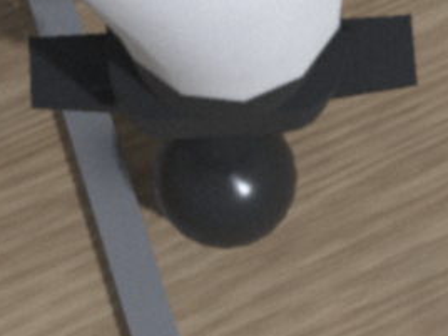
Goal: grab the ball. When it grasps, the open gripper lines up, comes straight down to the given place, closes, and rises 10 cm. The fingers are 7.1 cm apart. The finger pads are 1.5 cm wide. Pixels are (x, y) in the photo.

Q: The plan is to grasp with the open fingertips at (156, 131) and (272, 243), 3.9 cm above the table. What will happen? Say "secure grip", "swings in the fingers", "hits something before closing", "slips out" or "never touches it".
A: secure grip
